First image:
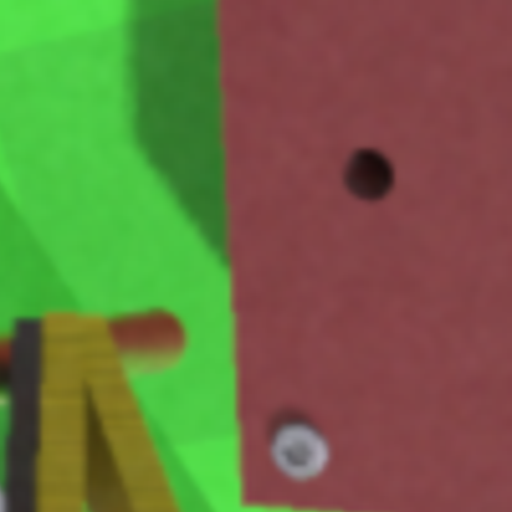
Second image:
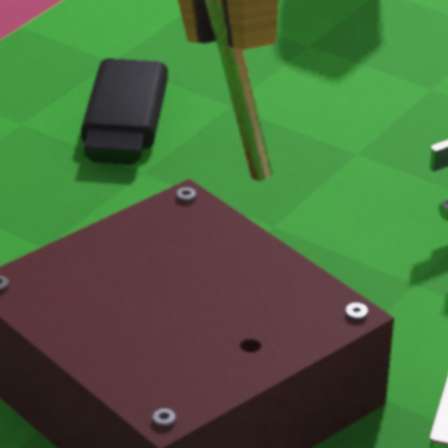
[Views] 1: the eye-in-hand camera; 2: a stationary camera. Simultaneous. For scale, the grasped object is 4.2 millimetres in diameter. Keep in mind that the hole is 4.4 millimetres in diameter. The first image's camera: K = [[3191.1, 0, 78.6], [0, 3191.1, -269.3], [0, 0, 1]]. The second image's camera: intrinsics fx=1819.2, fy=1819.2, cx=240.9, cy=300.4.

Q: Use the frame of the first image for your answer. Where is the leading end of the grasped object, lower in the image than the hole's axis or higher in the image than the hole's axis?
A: Higher

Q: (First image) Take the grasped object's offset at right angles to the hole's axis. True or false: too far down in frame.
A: False

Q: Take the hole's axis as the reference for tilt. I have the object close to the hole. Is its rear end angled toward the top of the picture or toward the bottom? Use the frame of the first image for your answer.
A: Top

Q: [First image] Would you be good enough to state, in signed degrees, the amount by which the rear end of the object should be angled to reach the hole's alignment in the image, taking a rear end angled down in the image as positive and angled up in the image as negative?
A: +15.6°

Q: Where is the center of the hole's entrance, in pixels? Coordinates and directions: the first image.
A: [368, 174]

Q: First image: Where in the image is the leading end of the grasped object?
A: [157, 339]

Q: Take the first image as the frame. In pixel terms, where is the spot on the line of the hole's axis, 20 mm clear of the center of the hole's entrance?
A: [292, 251]

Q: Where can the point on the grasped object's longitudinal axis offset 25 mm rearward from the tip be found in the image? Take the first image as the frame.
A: [19, 363]

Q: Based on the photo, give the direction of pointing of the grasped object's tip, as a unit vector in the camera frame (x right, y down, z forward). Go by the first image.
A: [0.35, 0.12, 0.93]

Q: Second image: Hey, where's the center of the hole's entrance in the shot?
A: [250, 345]

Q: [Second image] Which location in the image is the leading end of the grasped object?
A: [261, 173]

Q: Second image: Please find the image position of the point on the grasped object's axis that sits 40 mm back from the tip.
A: [219, 3]

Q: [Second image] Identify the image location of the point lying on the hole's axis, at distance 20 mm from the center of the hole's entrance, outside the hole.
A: [253, 265]

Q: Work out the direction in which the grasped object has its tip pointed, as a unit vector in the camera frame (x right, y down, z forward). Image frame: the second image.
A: [0.18, 0.66, 0.73]

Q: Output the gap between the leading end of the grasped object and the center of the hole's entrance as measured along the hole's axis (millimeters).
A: 42.9 mm

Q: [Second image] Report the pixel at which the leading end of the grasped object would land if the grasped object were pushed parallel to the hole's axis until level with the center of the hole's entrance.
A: [254, 353]

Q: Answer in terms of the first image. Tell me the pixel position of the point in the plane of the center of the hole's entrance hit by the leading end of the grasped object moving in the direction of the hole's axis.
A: [339, 162]

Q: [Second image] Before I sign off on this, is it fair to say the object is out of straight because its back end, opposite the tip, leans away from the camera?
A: No
